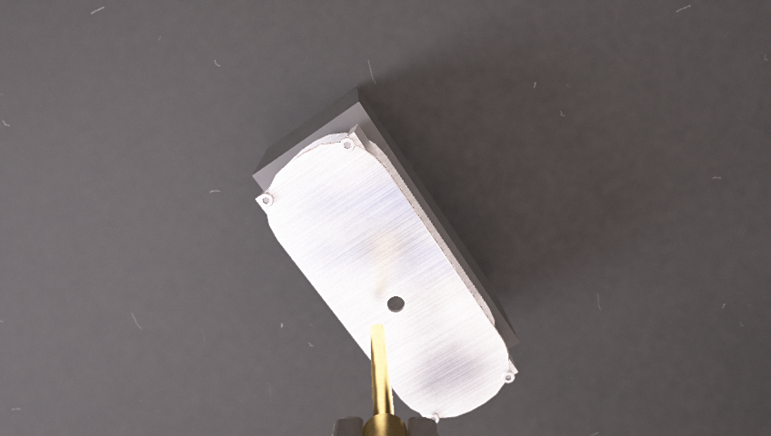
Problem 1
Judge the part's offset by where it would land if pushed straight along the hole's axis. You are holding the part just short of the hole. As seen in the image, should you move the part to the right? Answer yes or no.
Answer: Yes
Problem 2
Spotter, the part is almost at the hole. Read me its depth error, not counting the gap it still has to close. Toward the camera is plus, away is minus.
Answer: -3 mm
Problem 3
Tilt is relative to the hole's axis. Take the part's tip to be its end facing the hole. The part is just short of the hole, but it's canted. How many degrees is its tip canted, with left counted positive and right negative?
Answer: +2.9°
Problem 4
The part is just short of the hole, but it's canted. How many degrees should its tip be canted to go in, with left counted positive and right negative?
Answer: -2.9°
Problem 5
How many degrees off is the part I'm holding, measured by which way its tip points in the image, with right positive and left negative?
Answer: -2.9°
